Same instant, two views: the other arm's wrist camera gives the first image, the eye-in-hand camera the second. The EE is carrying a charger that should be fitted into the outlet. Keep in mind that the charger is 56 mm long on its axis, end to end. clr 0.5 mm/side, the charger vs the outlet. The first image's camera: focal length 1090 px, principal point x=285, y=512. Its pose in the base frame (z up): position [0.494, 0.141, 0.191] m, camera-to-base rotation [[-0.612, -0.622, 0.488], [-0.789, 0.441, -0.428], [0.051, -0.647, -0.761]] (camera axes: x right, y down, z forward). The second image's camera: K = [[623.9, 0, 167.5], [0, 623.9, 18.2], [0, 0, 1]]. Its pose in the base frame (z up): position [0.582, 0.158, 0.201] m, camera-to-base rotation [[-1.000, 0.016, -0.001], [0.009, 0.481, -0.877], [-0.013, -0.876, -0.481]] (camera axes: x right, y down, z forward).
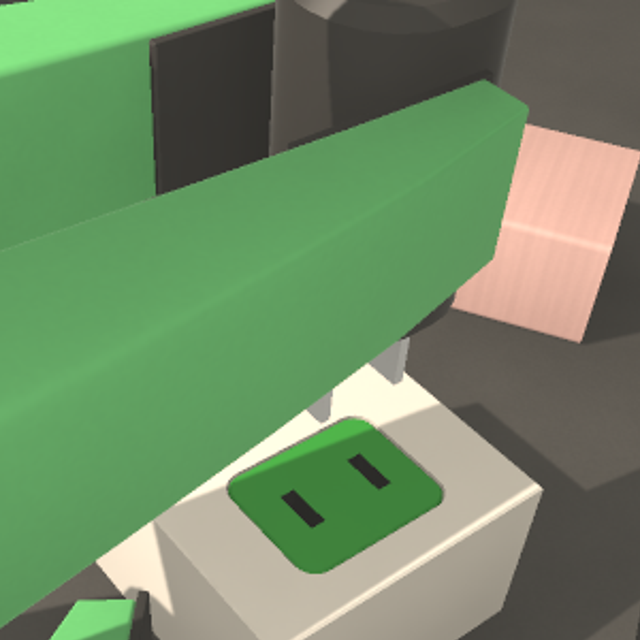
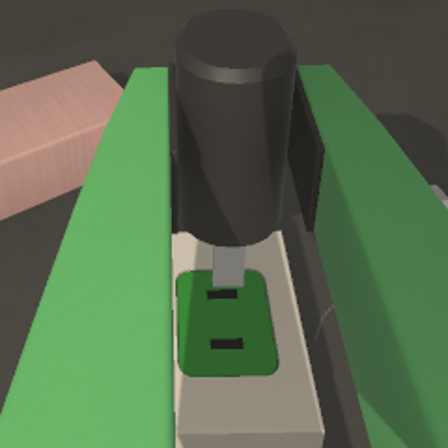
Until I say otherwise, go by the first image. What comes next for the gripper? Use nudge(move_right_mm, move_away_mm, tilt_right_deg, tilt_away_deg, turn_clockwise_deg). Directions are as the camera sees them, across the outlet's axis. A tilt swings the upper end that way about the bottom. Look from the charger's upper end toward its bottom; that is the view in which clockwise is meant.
nudge(0.3, -0.3, 0, 0, 0)
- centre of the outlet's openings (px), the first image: x=336, y=489
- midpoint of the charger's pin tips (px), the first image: x=346, y=390
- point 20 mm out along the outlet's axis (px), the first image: x=349, y=390
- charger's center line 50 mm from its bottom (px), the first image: x=393, y=22
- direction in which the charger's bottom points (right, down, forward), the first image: [-0.05, 0.65, 0.76]
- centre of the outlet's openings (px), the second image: x=224, y=318
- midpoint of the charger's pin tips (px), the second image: x=224, y=259
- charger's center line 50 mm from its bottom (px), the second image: x=233, y=65
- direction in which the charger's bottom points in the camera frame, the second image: [0.01, 0.88, 0.48]
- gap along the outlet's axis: 19.6 mm
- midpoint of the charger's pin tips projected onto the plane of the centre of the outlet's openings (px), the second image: x=222, y=318
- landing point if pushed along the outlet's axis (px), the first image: x=334, y=487
